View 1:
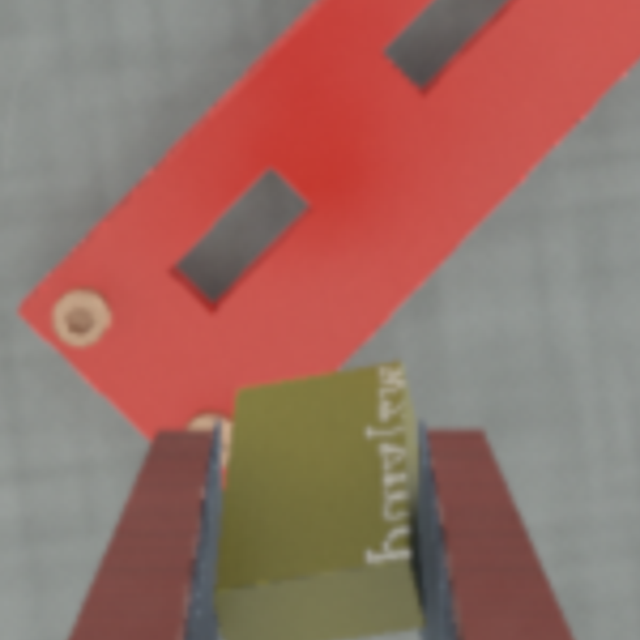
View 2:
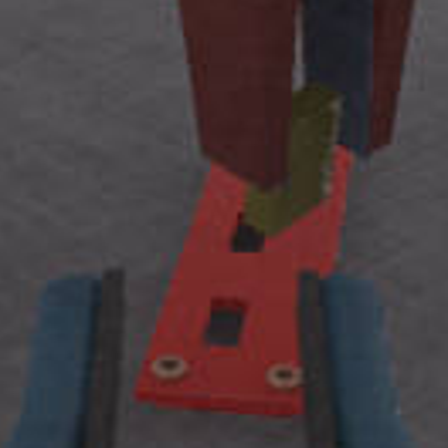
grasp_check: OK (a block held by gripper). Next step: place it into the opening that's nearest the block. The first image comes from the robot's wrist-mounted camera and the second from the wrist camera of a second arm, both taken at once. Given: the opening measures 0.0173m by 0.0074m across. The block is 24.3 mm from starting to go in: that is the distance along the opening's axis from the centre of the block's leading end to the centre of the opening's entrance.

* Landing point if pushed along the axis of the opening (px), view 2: [283, 320]
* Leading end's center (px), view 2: [286, 210]

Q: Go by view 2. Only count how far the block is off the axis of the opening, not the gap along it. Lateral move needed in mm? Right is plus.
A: -11 mm

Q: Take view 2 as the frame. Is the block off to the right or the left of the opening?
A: It's off to the right.

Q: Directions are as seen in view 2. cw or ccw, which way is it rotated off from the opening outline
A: cw

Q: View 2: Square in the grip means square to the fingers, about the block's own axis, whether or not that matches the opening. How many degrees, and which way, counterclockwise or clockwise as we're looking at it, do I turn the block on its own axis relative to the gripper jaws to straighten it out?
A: 13 degrees clockwise

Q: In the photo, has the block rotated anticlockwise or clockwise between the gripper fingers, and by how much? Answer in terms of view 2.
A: It has rotated 13° anticlockwise between the fingers.
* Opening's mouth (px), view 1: [241, 240]
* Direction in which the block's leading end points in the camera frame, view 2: [-0.06, 0.81, 0.59]

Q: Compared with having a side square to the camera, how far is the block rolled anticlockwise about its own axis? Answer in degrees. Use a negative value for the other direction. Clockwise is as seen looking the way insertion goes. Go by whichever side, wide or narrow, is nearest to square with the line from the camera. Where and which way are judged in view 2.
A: -35

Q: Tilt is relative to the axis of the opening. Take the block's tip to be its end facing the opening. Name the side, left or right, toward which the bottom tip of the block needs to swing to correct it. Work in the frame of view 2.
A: right
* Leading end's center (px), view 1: [326, 403]
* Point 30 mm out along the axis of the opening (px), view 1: [228, 370]
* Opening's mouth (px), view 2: [225, 321]
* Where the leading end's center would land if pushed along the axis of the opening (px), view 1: [320, 292]

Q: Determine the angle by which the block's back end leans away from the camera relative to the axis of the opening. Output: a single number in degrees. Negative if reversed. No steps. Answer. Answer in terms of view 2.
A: -11

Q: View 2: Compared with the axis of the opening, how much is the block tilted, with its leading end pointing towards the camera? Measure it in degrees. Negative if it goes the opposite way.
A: -11
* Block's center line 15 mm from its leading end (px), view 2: [294, 145]
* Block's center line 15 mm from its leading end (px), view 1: [321, 524]
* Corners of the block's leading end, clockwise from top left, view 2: [243, 221], [301, 182], [328, 198], [271, 238]
